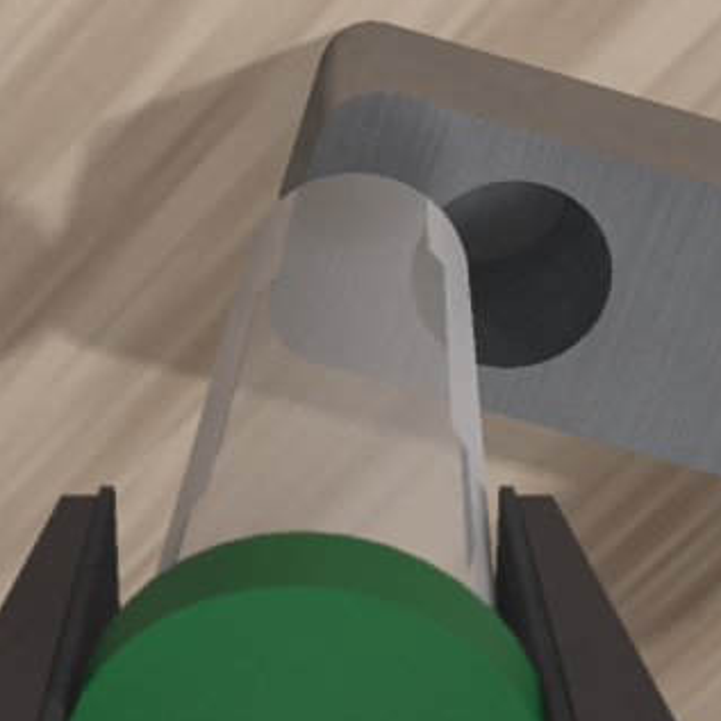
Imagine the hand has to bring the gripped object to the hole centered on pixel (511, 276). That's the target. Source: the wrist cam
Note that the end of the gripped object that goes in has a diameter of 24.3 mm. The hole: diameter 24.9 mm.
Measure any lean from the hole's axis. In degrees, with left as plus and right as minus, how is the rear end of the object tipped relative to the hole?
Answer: +3°
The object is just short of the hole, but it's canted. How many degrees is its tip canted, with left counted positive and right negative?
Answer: -3°
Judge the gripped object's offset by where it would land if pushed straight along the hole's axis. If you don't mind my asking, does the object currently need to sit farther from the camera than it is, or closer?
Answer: farther
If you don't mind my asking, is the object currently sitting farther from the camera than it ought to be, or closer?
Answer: closer
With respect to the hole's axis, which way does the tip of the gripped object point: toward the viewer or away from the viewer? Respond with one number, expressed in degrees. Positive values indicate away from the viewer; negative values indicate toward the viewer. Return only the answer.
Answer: 1
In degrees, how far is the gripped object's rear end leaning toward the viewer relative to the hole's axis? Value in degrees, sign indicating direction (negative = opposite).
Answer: 1
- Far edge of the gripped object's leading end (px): (374, 365)
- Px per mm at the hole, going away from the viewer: 7.5
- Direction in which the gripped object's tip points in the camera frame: [0.07, -0.29, 0.95]
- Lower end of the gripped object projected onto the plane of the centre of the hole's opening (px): (353, 213)
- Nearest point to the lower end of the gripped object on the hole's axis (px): (531, 343)
